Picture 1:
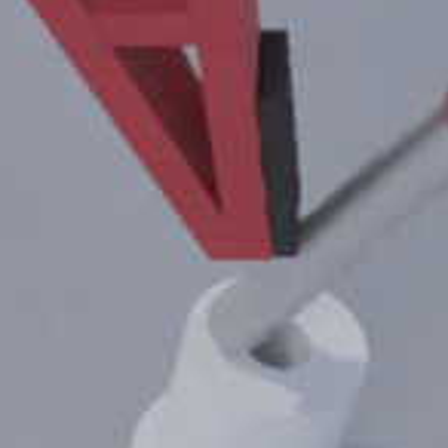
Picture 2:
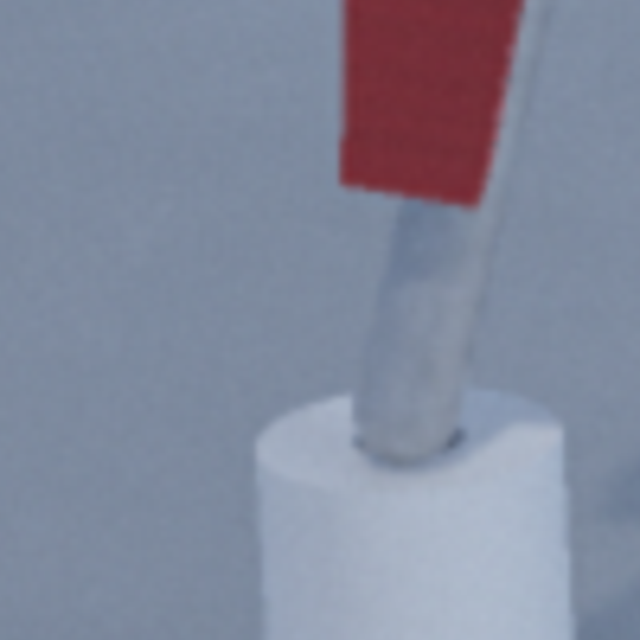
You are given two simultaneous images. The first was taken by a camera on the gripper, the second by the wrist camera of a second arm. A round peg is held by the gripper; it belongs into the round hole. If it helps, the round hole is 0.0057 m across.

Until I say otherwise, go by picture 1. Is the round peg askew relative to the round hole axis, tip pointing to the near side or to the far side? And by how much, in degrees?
Far side, 11°
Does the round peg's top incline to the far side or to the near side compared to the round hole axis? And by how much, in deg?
Near side, 11°
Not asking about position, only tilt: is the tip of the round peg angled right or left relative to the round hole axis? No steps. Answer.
Left
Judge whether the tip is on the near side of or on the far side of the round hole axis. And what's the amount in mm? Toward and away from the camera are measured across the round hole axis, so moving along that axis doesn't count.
Near side, 0.8 mm
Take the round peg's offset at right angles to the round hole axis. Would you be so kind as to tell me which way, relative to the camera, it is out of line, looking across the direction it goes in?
Toward the camera
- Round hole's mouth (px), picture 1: (277, 342)
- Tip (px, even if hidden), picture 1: (224, 331)
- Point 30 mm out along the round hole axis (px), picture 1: (360, 80)
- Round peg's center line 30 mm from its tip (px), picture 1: (410, 172)
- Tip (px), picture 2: (393, 462)
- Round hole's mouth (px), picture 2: (408, 437)
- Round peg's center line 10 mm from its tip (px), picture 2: (439, 264)
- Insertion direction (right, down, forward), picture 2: [0.04, 0.99, 0.13]
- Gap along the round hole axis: 0.4 mm
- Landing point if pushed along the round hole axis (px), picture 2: (394, 469)
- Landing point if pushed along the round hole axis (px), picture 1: (224, 334)
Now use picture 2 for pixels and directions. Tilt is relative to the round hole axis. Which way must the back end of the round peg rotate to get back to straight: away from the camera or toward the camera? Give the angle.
Toward the camera, 15°
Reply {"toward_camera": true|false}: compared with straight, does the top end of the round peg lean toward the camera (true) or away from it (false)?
{"toward_camera": false}
